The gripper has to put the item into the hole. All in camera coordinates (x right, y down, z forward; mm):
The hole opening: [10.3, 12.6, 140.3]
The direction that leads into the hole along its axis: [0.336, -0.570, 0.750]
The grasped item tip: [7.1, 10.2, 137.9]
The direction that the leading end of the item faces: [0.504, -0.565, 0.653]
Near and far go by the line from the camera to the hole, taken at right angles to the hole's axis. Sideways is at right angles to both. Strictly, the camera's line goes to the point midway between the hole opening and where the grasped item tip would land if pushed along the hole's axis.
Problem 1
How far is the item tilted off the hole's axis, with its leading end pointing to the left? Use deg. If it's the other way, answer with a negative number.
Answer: -9

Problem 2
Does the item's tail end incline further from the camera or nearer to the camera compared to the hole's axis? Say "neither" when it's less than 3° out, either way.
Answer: further

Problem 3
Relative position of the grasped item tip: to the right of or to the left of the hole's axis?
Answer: left

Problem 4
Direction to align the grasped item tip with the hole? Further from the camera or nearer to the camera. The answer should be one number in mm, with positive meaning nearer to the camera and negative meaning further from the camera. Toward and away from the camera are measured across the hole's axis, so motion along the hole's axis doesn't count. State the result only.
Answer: -2.5
